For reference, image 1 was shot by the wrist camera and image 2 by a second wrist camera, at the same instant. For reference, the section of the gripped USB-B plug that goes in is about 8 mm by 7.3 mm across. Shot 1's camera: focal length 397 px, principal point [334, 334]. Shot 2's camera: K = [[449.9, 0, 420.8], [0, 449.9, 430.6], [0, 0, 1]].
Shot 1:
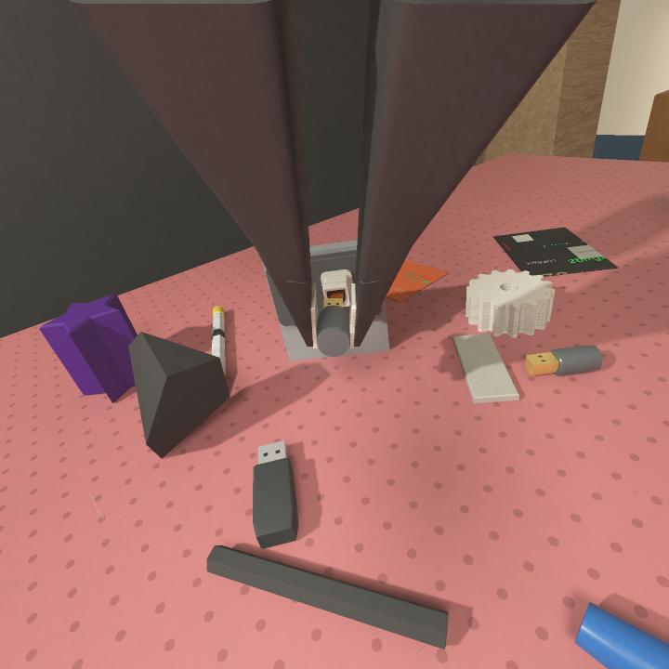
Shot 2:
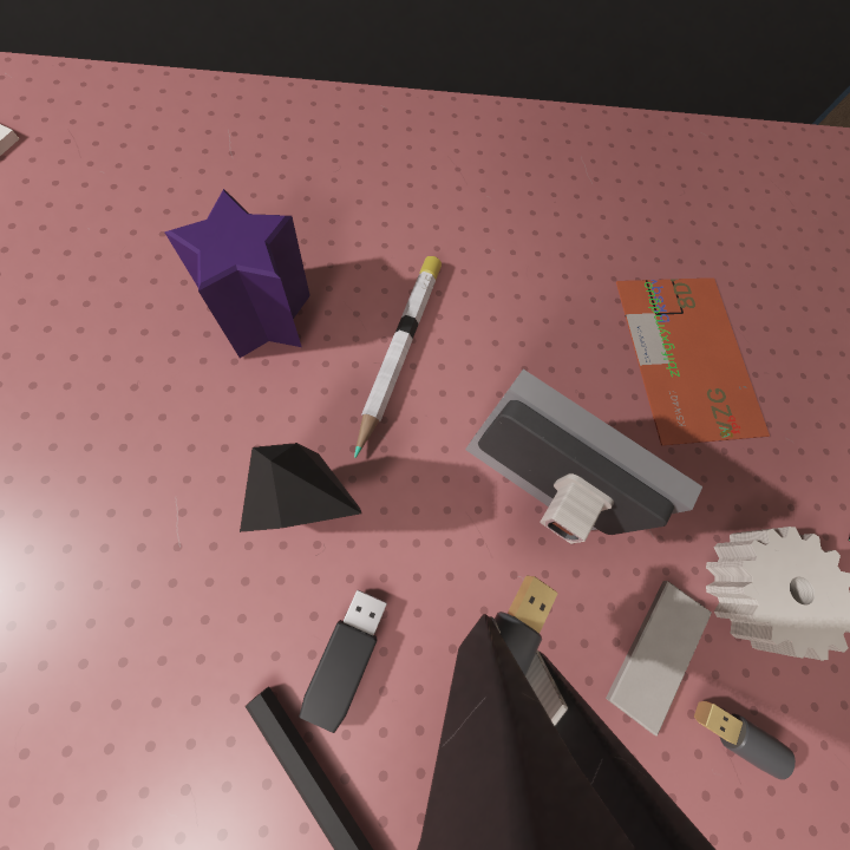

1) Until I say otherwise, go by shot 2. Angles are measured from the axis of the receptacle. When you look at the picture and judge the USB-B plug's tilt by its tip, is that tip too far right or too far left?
The tip is too far left.
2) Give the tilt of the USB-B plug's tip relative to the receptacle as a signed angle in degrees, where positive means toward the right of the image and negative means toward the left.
-3.2°
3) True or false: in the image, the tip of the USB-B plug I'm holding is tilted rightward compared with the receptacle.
False
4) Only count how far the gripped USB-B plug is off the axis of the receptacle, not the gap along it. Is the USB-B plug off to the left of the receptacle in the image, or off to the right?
It's off to the right.
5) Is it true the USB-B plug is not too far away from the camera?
Yes
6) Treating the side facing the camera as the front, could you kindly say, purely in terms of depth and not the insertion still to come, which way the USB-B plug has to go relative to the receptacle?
Toward the back
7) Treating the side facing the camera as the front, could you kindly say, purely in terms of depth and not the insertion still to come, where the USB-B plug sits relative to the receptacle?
In front of it
